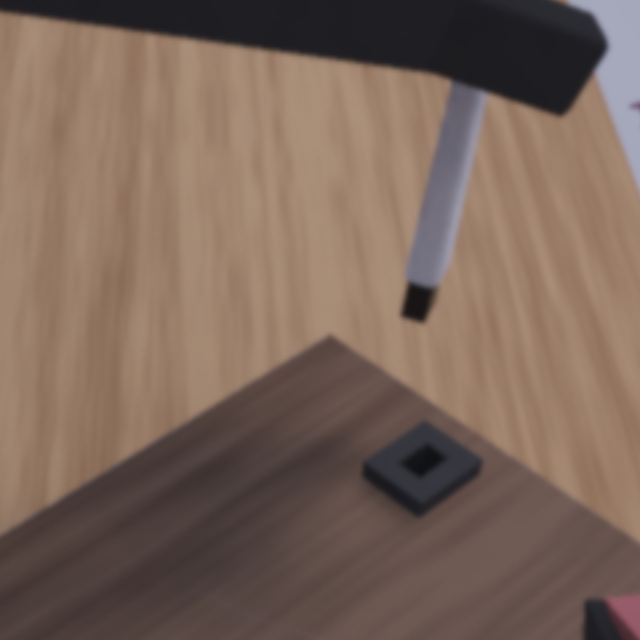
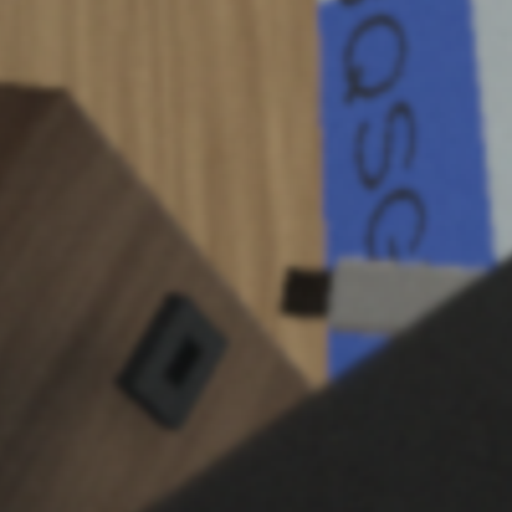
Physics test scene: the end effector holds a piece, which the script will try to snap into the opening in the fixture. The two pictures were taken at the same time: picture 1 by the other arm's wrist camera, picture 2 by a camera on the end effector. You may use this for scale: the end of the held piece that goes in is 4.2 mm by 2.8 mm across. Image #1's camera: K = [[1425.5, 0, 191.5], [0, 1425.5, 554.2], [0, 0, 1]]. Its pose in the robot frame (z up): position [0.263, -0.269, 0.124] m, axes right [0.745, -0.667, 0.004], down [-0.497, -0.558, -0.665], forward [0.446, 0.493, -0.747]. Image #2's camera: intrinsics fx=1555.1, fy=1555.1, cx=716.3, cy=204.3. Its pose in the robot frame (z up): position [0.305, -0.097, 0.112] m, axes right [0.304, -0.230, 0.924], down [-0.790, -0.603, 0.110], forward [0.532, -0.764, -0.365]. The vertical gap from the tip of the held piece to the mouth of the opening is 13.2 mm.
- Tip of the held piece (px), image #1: (417, 311)
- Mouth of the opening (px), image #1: (423, 460)
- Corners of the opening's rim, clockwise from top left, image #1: (398, 462), (426, 443), (448, 457), (419, 477)
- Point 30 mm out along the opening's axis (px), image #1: (464, 227)
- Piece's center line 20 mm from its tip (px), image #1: (458, 136)
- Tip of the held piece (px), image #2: (289, 293)
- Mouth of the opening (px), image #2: (184, 363)
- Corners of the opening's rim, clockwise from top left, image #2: (188, 334), (203, 352), (180, 392), (164, 375)
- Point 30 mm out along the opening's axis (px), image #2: (465, 415)
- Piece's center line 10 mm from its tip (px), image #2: (391, 298)
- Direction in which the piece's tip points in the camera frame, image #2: [-0.95, -0.03, 0.31]
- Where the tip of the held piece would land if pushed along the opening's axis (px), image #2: (170, 274)
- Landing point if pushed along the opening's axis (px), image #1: (403, 404)
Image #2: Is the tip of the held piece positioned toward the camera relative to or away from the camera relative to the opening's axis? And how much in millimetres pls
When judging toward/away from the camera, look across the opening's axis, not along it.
Toward, 4.5 mm
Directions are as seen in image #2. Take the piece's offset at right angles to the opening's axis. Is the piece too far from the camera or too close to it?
Too close to the camera, by 4.5 mm.
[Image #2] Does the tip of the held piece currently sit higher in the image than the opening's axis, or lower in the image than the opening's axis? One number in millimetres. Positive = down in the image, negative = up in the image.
-7.8
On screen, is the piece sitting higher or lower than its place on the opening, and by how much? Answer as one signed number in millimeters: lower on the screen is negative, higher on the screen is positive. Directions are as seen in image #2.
+7.8 mm
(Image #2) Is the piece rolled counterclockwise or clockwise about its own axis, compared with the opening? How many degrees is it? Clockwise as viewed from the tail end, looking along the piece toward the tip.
Counterclockwise, 26°
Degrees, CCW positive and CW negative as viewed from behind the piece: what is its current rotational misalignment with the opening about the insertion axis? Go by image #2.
26°
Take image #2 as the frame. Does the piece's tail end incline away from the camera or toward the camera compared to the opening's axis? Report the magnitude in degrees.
Away, 3°
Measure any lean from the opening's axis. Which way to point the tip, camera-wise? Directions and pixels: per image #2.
Away from the camera.
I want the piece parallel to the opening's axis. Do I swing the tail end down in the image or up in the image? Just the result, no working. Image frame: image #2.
Down
